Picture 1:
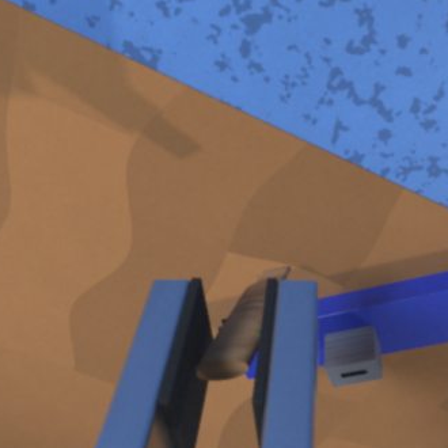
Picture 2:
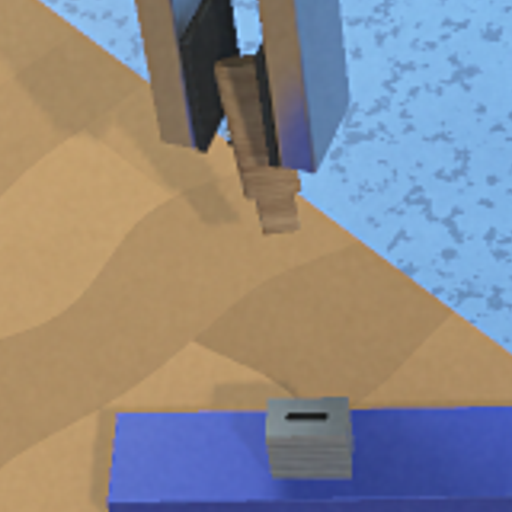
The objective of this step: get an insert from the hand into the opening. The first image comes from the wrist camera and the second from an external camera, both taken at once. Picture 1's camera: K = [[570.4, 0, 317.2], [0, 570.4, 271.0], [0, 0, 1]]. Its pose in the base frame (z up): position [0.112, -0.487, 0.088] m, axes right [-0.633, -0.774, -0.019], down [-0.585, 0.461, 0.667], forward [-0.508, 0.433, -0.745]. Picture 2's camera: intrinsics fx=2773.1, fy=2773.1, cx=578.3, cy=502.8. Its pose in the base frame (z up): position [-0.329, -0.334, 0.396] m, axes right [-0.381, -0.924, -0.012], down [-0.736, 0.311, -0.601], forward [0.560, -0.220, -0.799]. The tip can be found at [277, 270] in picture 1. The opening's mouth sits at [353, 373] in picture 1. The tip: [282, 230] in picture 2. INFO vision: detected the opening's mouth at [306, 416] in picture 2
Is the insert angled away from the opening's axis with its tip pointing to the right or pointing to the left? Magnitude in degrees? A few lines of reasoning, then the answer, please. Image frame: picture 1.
Tip at [277, 270]
30 mm back along its center line: [236, 342]
If it were straight, that would be at [266, 367]
The difference has a component of 28.7 px to the left
At about 4.92 px/mm, that's 28.7 / 4.92 = 5.8 mm
Its tail end leans asin(5.8 / 30) = 11° that way, so its tip points to the right
Answer: Right, 11°
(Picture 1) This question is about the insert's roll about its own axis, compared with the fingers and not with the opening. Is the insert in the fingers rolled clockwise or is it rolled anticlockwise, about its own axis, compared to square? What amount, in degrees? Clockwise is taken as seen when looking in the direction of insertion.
Anticlockwise, 19°
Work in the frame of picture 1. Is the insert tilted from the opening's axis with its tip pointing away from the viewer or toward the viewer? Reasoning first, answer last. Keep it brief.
Tip at [277, 270]
30 mm back along its center line: [236, 342]
If it were straight, that would be at [266, 367]
The difference has a component of 20.1 px toward the viewer
At about 3.2 px/mm, that's 20.1 / 3.2 = 6.3 mm
Its tail end leans asin(6.3 / 30) = 12° that way, so its tip points away from the viewer
Answer: Away
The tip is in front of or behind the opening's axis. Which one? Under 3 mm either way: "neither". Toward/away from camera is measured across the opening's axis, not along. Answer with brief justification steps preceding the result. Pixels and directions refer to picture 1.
Picture 1: tip at [277, 270], opening at [353, 373]
Picture 2: tip at [282, 230], opening at [306, 416]
Let g be the gap along the axis, d the offset away from picture 1's camera, and s the offset to the right in picture 1
s ≈ -21.3 mm
In picture 1 it looks -25.3 mm out along the axis: 0.79 g + 0.61 d + 0.05 s = -25.3
In picture 2 it looks 37.7 mm out along the axis: 0.63 g - 0.69 d - 0.36 s = 37.7
Solving: g = 1.7 mm, d = -42.0 mm
Answer: In front
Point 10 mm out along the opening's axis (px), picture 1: [354, 402]
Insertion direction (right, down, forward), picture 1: [0.02, -0.67, 0.74]
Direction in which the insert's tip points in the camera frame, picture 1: [0.21, -0.48, 0.85]
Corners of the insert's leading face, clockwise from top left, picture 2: [263, 231], [301, 226], [301, 230], [263, 235]
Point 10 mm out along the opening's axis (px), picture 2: [301, 383]
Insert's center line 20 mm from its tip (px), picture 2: [262, 145]
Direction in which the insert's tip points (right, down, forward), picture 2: [0.13, 0.78, 0.61]
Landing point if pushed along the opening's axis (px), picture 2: [283, 237]
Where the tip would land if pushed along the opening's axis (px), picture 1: [277, 265]
